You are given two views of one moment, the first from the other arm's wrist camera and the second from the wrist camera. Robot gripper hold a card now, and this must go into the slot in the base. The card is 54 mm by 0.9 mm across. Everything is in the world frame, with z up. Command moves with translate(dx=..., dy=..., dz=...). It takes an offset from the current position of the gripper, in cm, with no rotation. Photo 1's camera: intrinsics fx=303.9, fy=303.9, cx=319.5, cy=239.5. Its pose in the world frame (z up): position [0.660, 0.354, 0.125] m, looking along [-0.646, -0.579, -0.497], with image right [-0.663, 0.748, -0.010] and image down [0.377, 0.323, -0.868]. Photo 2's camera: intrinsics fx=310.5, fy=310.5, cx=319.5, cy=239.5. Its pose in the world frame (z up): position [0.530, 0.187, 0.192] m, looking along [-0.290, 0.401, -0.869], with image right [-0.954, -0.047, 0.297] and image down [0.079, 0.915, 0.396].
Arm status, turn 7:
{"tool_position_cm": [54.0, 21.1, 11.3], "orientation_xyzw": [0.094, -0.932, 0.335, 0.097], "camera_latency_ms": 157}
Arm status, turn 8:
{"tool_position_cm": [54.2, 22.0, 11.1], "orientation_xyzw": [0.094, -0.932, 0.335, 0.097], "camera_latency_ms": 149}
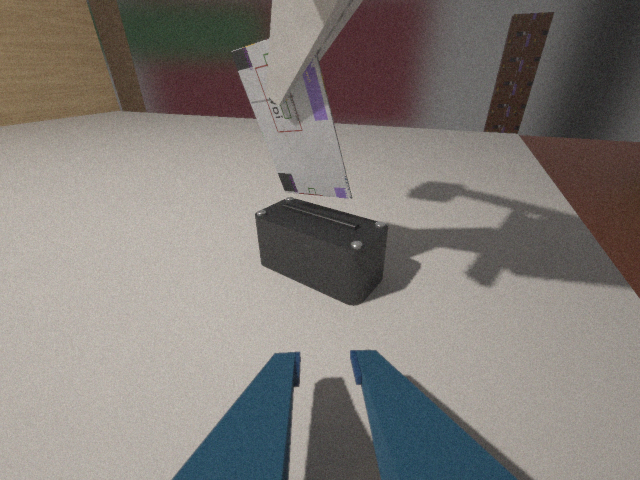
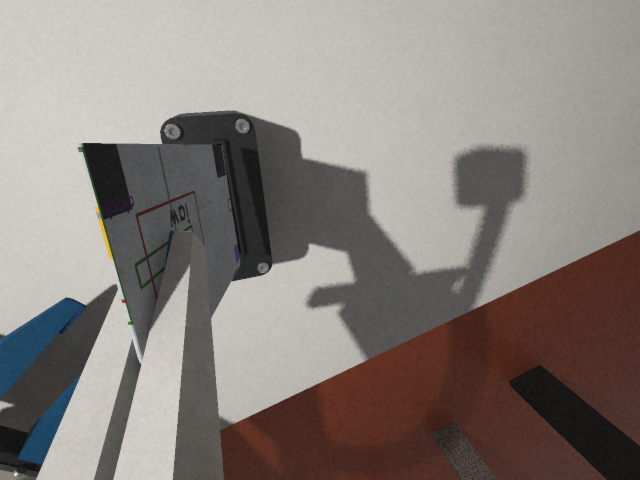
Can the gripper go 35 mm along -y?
translate(dx=0.0, dy=-3.5, dz=0.0)
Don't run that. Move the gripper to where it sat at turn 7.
translate(dx=-0.2, dy=-0.9, dz=0.2)
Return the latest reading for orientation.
[0.094, -0.932, 0.335, 0.097]
